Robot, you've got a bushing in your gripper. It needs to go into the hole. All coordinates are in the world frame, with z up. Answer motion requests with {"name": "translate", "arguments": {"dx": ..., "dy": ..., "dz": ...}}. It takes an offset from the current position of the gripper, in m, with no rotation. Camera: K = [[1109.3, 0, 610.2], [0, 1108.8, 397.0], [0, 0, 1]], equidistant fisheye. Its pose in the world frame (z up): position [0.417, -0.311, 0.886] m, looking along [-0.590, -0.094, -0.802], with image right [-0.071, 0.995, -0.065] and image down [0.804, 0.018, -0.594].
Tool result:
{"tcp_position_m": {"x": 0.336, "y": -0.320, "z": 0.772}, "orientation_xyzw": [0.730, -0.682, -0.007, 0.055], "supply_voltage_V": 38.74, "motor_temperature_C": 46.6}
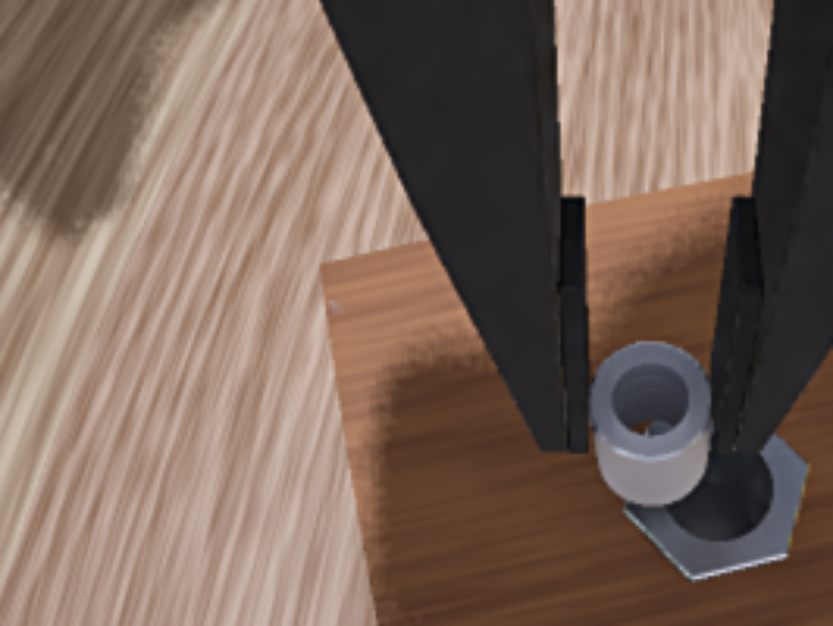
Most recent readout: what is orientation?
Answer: [0.730, -0.682, -0.007, 0.055]
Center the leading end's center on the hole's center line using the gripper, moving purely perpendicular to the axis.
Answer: {"name": "translate", "arguments": {"dx": 0.003, "dy": 0.010, "dz": -0.002}}
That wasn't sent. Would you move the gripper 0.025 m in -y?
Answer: {"name": "translate", "arguments": {"dx": 0.000, "dy": -0.025, "dz": 0.000}}
